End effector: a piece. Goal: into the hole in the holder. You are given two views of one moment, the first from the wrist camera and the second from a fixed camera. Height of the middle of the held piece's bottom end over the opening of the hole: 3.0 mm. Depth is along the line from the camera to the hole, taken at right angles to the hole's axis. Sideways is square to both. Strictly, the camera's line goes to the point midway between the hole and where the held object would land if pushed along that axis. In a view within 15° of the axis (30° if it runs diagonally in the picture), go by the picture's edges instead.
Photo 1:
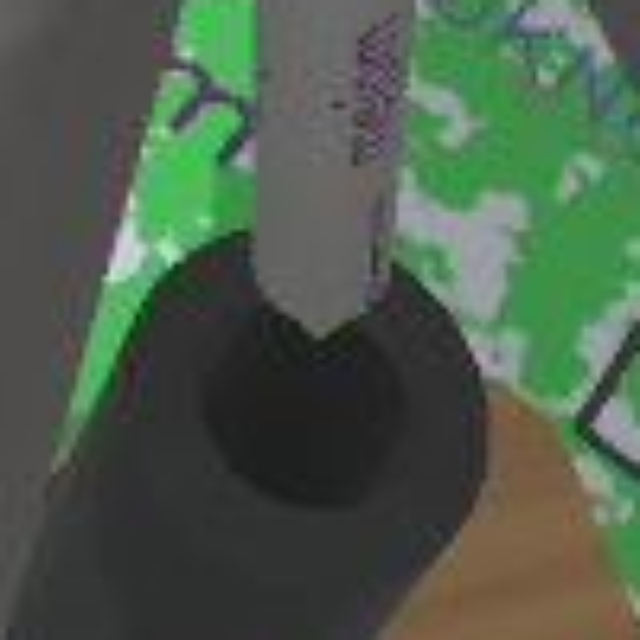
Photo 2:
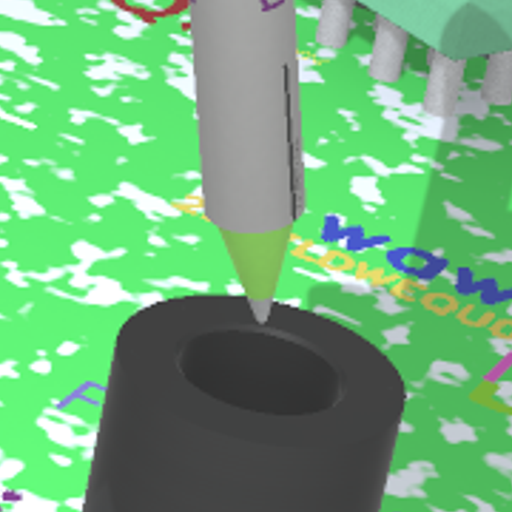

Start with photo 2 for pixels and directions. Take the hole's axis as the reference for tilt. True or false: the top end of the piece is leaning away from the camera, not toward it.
False

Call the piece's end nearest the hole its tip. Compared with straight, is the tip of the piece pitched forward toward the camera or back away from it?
The tip is pitched back away from the camera.

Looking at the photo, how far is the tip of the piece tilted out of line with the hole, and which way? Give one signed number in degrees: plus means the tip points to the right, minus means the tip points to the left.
13.1°

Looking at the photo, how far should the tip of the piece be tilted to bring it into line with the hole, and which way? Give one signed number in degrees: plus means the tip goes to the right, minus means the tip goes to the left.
-13.1°

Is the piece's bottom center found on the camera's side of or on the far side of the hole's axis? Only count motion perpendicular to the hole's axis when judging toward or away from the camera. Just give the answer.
Far side

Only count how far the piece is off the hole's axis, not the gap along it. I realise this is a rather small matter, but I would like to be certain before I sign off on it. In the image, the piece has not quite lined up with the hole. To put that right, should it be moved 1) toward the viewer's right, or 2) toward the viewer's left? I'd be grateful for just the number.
1

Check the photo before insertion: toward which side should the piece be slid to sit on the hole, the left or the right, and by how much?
The right, 1 mm
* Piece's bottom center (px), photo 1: (319, 333)
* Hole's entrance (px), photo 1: (308, 399)
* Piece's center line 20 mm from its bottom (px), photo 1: (324, 199)
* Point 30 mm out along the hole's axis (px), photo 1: (445, 172)
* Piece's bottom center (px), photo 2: (261, 319)
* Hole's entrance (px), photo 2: (261, 368)
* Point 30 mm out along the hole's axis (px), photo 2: (329, 55)
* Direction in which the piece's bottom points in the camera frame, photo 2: [0.07, 0.88, 0.46]
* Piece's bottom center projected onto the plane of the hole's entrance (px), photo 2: (255, 349)
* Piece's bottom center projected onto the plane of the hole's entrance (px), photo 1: (307, 353)
